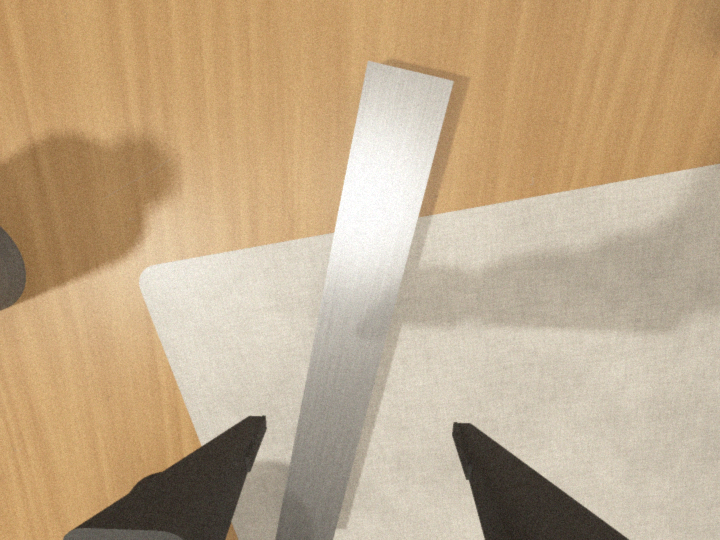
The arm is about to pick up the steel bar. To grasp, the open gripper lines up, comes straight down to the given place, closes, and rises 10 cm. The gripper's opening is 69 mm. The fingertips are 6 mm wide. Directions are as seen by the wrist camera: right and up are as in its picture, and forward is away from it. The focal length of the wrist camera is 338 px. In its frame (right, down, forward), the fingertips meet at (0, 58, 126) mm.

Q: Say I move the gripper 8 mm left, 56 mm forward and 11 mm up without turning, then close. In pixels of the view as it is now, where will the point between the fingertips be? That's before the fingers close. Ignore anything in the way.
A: (343, 356)

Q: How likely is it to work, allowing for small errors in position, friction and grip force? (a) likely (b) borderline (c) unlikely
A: a

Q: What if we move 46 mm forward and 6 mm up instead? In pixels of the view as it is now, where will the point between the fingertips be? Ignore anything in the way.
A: (359, 370)

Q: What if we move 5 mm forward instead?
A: (359, 419)

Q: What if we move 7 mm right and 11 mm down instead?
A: (378, 454)

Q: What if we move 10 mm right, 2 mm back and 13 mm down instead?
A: (386, 462)

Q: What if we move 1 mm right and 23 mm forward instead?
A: (361, 401)

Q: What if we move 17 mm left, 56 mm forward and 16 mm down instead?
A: (328, 406)

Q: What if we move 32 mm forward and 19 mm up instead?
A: (359, 351)

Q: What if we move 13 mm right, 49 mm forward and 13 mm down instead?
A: (384, 407)
